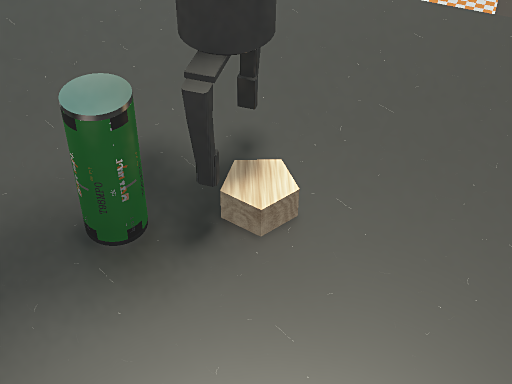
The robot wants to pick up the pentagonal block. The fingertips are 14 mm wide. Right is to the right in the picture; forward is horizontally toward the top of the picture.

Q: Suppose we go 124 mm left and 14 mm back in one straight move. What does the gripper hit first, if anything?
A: The can
